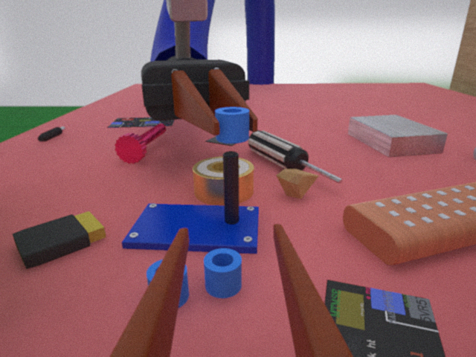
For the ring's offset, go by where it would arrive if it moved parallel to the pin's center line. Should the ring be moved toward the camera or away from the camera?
away from the camera

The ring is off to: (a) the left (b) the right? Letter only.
b

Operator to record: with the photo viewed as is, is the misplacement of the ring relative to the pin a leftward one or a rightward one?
Rightward
